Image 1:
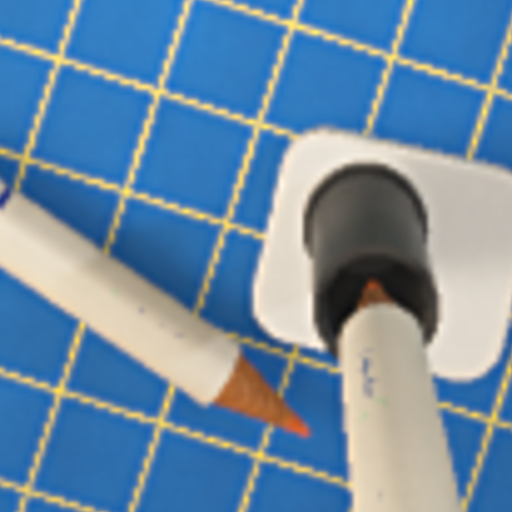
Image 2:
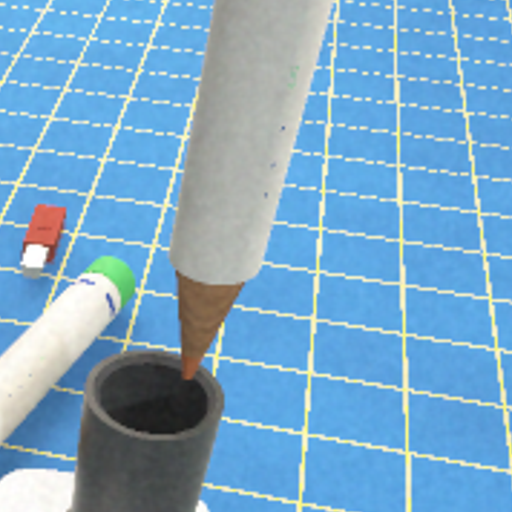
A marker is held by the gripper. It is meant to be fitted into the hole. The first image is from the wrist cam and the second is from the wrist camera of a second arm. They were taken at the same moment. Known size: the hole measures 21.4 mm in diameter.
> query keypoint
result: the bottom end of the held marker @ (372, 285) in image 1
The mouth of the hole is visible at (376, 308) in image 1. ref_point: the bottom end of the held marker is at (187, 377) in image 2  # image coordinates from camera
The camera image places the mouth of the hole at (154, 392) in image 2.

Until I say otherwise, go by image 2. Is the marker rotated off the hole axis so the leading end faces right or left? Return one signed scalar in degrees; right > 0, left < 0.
0
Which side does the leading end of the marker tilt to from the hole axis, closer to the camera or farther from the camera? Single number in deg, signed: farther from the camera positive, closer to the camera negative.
0
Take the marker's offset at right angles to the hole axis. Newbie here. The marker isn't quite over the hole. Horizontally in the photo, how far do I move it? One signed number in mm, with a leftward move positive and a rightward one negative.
+5.6 mm
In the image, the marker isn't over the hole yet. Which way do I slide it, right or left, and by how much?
Left, 5.6 mm
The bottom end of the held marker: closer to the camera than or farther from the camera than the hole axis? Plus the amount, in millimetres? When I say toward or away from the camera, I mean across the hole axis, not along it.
farther, 2.8 mm
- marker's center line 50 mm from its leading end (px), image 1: (392, 415)
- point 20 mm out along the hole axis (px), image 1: (383, 356)
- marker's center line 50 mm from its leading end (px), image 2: (246, 118)
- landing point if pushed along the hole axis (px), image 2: (184, 388)
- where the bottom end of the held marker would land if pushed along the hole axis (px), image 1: (371, 279)
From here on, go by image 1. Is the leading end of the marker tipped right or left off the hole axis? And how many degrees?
0 degrees
